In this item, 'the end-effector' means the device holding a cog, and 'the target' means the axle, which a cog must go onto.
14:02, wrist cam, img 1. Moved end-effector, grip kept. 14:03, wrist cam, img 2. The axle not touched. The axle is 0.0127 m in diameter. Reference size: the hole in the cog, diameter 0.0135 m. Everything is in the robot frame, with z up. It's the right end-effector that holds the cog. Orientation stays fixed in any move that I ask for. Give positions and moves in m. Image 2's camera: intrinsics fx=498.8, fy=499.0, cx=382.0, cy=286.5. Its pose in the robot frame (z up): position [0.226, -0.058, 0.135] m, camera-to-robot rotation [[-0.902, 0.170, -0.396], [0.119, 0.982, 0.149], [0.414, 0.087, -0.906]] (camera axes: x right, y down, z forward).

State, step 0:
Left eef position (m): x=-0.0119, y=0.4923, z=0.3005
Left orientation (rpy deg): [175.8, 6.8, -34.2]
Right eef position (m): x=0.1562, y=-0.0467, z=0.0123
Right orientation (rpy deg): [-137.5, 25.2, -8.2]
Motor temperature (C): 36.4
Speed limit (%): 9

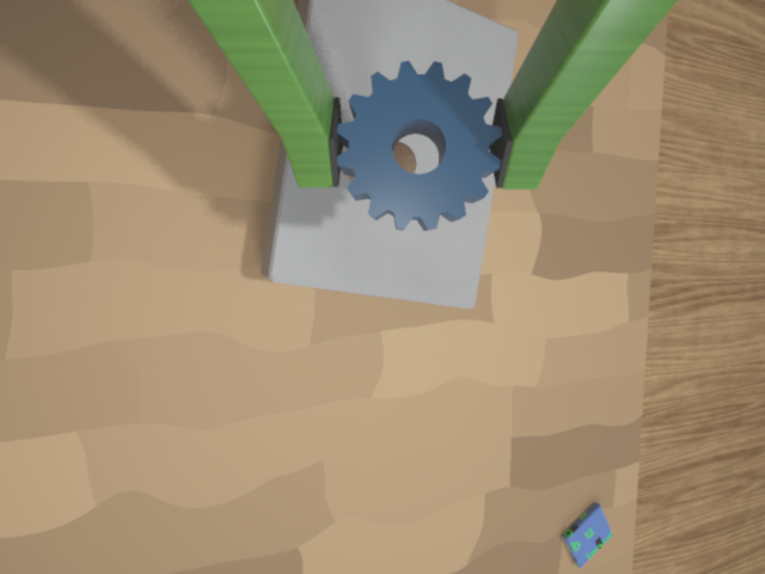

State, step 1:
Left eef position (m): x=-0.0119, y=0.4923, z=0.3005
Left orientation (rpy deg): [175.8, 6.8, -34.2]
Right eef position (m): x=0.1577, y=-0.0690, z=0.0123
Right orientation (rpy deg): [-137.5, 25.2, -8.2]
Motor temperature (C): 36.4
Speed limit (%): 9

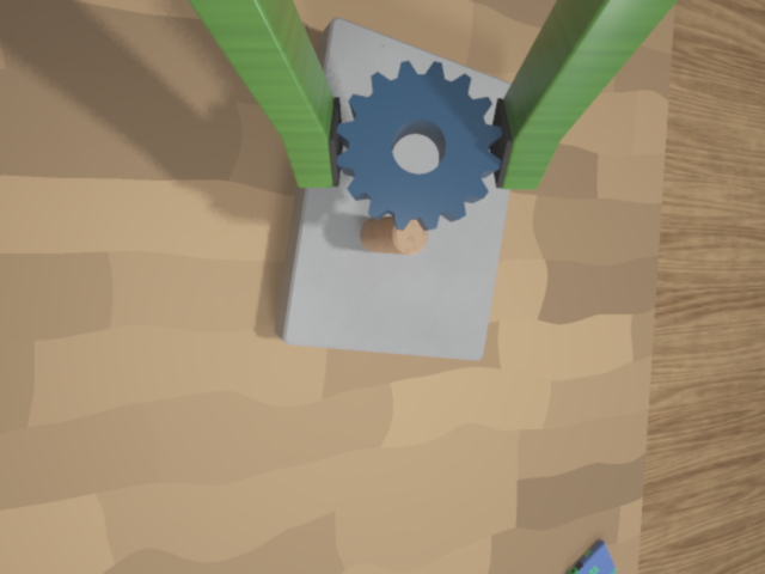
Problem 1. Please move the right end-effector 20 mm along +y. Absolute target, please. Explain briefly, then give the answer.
Now at x=0.1577, y=-0.0690, z=0.0123
Move by x=0.0000, y=0.0200, z=0.0000
x: 0.1577 + 0.0000 = 0.1577
y: -0.0690 + 0.0200 = -0.0490
z: 0.0123 + 0.0000 = 0.0123
So: x=0.1577, y=-0.0490, z=0.0123
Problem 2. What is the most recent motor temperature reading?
36.4 C
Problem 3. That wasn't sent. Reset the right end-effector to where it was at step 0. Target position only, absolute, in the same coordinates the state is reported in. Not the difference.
x=0.1562, y=-0.0467, z=0.0123
